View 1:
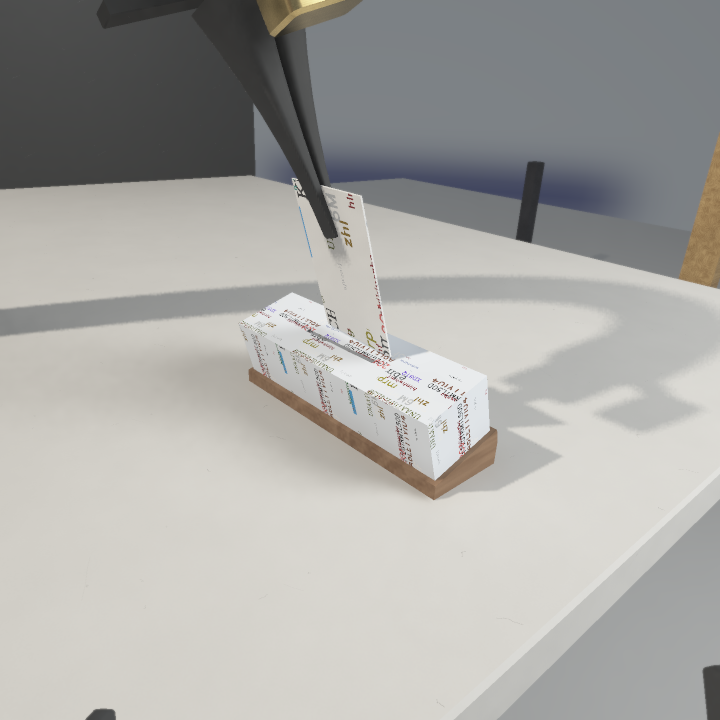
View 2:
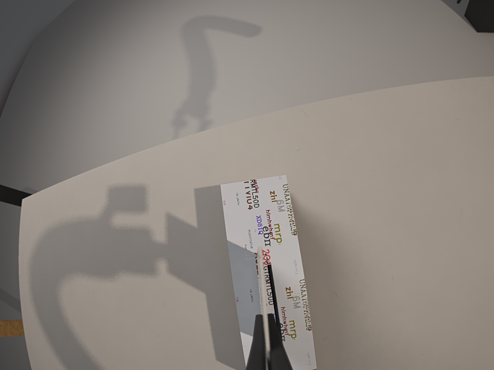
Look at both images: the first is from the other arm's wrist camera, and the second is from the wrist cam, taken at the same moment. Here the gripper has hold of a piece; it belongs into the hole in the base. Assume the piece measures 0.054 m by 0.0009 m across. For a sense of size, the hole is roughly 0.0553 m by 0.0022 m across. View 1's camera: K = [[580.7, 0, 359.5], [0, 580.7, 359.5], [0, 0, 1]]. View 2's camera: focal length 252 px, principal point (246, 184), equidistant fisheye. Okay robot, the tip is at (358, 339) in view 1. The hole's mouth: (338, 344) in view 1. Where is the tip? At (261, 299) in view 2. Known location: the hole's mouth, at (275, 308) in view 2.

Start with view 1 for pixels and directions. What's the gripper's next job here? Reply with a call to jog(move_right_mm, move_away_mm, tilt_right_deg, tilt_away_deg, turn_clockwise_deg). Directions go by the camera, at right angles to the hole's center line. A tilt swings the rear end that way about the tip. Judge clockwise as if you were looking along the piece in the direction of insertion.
jog(-10.9, 1.8, 1, 0, -4)
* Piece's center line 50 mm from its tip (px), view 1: (339, 256)
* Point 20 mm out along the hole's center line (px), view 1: (331, 314)
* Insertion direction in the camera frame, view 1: [0.17, 0.80, 0.58]
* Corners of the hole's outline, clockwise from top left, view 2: (267, 265), (271, 264), (283, 349), (280, 350)
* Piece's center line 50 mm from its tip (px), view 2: (263, 317)
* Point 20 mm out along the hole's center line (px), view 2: (278, 315)
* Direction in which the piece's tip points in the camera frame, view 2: [0.03, 0.30, 0.95]
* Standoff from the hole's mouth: 2.0 mm
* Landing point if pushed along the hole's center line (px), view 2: (261, 298)
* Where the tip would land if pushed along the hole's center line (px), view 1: (358, 342)
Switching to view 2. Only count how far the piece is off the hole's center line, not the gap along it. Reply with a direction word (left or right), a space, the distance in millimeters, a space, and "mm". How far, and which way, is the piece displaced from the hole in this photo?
left 8.9 mm
